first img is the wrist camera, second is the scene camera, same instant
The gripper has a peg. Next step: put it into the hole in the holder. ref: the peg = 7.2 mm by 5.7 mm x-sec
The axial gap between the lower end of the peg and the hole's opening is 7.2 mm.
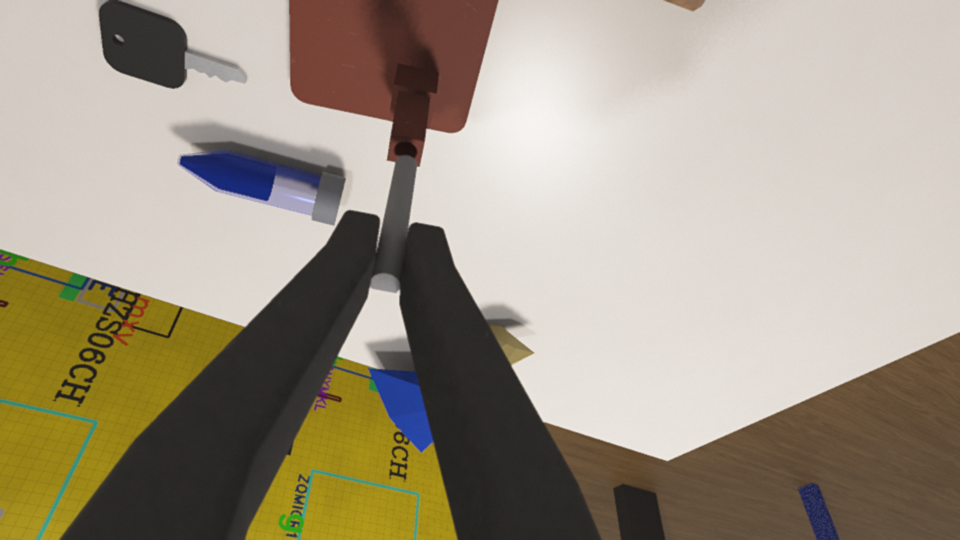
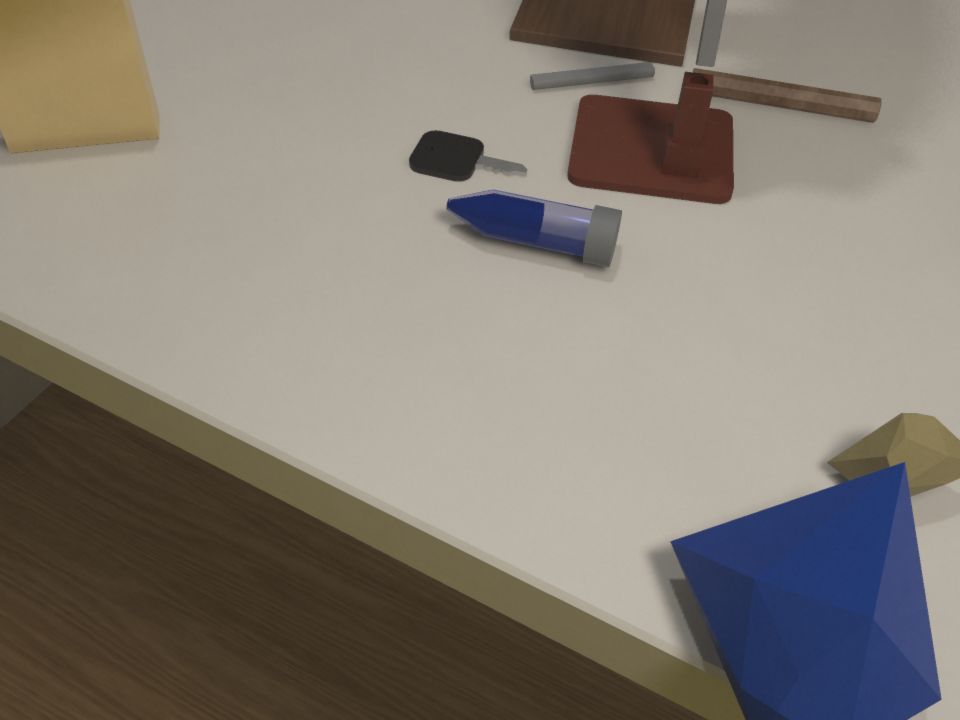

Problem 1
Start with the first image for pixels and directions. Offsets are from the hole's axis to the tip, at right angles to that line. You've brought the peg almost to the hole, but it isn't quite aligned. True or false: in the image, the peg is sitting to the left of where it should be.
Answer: False
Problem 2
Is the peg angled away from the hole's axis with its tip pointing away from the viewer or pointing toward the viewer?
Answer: away
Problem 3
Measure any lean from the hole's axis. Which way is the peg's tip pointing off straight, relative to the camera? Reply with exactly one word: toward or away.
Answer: away
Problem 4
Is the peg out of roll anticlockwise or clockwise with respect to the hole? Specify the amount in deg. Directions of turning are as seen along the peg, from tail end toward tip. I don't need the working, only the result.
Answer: clockwise, 1°
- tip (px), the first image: (406, 165)
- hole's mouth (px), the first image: (405, 151)
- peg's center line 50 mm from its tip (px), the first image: (388, 262)
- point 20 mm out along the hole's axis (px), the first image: (399, 191)
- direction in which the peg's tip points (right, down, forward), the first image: [-0.02, -0.64, 0.77]
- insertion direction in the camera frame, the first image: [0.00, -0.75, 0.66]
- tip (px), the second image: (705, 64)
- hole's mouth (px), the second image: (699, 80)
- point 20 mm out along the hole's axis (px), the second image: (709, 33)
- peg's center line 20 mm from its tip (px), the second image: (714, 12)
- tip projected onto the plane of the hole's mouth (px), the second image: (701, 80)
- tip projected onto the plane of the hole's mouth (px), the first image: (408, 151)
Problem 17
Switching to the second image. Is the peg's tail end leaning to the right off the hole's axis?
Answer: no
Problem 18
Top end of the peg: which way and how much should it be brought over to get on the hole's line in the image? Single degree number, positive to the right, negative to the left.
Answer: 2°
